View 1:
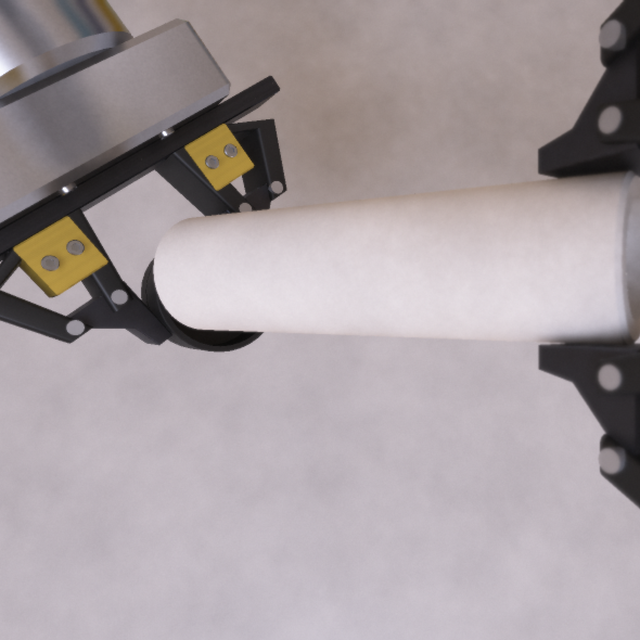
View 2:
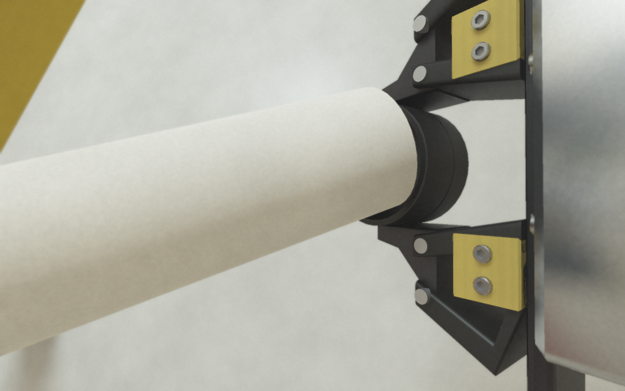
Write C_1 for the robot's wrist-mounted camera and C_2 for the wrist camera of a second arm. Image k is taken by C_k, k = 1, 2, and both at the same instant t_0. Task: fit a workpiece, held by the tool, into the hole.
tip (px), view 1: [204, 273]
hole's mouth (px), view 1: [221, 292]
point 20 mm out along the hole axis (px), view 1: [241, 289]
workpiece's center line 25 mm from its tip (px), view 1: [261, 271]
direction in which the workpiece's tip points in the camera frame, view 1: [-0.87, -0.02, 0.49]
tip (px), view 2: [374, 149]
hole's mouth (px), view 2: [373, 164]
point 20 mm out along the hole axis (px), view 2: [327, 160]
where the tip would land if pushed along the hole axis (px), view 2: [395, 152]
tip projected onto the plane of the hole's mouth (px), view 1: [196, 275]
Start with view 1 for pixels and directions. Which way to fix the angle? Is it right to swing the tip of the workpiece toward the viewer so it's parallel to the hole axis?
no
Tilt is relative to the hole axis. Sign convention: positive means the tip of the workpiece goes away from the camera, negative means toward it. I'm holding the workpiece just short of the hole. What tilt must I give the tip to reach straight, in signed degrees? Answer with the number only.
22
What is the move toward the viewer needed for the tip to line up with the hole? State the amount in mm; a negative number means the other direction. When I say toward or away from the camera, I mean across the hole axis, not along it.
-7.0
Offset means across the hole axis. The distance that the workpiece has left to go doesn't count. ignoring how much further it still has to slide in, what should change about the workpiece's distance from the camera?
make it farther
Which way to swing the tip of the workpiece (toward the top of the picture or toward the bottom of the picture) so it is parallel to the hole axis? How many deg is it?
5 deg down
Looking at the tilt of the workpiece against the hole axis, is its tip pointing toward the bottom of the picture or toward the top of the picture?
up
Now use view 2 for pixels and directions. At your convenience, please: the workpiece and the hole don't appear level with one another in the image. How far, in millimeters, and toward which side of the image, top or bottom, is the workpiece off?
Toward the top, 4.7 mm
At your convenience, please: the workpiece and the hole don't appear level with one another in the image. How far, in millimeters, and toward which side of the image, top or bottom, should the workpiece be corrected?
Toward the bottom, 4.7 mm
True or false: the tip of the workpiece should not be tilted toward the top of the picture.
True
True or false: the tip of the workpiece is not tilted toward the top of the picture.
False
